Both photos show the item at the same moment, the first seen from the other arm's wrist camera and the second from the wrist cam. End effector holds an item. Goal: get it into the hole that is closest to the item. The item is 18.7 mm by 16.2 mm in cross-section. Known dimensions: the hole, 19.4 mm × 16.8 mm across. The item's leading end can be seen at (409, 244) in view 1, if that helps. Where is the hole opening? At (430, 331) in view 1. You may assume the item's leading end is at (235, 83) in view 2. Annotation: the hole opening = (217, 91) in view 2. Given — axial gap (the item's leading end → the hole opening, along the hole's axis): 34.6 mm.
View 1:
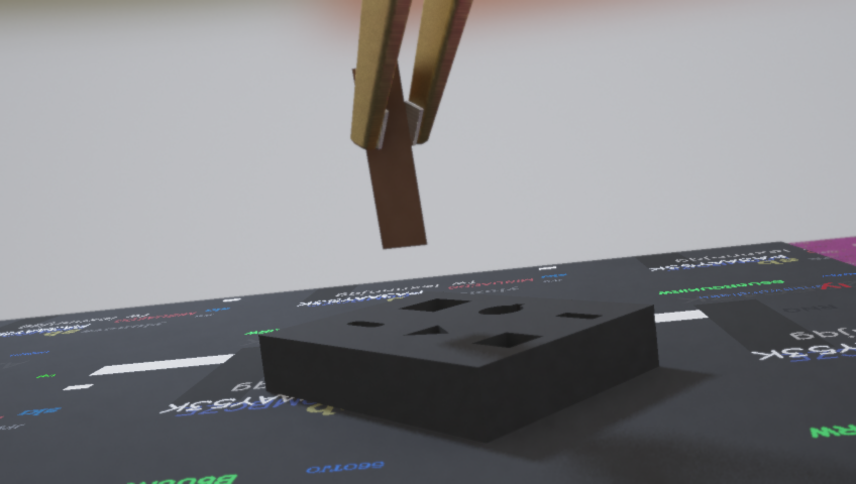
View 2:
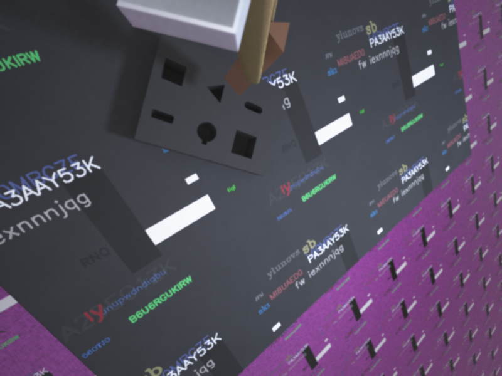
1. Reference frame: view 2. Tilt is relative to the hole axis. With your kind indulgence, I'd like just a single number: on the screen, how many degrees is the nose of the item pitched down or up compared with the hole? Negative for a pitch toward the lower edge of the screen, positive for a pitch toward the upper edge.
-5°

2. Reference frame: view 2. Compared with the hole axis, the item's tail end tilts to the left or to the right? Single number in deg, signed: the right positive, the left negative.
0

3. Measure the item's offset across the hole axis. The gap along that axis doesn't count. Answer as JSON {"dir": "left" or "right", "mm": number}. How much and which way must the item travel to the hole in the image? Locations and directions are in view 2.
{"dir": "left", "mm": 6}
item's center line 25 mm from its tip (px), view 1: (398, 182)
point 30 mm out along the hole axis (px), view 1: (421, 256)
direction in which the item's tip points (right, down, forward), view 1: [0.16, 0.97, 0.17]
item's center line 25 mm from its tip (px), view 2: (246, 70)
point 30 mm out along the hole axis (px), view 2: (226, 81)
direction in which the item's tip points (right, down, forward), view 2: [-0.44, -0.02, 0.90]
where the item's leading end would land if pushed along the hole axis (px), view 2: (223, 94)
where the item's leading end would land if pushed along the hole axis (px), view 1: (419, 329)

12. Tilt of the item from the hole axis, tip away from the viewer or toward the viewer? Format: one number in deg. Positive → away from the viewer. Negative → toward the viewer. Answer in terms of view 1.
4

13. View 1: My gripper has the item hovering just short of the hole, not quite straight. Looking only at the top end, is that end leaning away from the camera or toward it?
Toward the camera.
